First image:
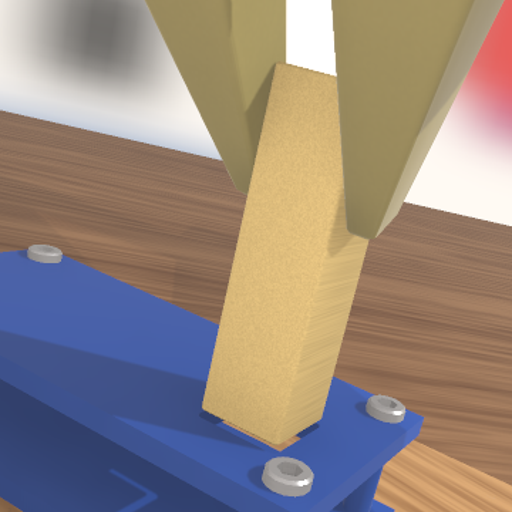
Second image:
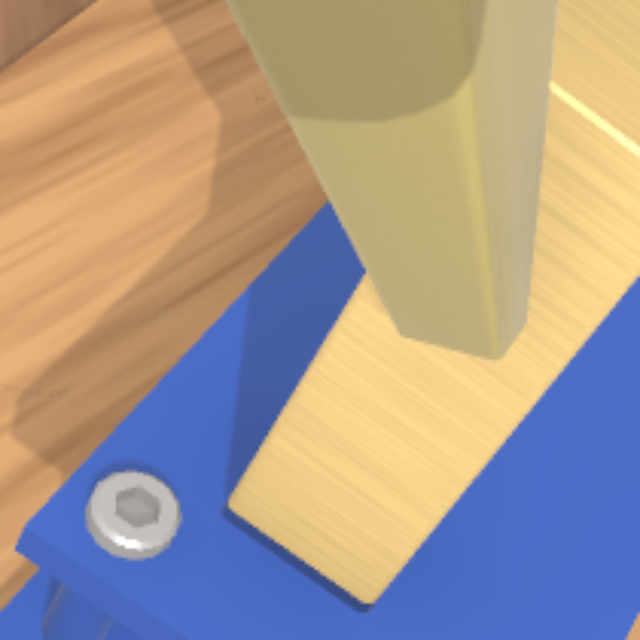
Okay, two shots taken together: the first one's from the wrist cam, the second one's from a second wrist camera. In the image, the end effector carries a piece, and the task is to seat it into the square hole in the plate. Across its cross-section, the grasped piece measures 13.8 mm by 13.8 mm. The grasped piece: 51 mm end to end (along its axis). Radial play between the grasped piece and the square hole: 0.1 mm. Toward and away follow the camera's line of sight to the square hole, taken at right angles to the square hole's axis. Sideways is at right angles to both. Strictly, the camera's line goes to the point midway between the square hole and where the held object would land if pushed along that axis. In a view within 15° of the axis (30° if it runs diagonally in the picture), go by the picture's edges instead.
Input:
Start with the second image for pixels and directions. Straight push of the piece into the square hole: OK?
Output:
Yes. It's lined up and straight, so slide it straight in.
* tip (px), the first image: [262, 414]
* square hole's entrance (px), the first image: [260, 420]
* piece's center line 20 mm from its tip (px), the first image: [292, 292]
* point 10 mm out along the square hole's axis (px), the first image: [275, 361]
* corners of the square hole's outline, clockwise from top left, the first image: [195, 414], [249, 390], [321, 425], [274, 455]
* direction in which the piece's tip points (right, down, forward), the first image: [-0.25, 0.93, 0.27]
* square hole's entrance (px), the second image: [335, 507]
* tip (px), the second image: [339, 501]
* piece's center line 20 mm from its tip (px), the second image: [436, 362]
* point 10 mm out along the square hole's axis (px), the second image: [380, 443]
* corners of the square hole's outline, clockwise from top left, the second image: [306, 403], [443, 501], [365, 617], [216, 513]
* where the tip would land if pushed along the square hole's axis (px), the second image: [334, 507]
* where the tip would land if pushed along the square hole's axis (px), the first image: [261, 420]
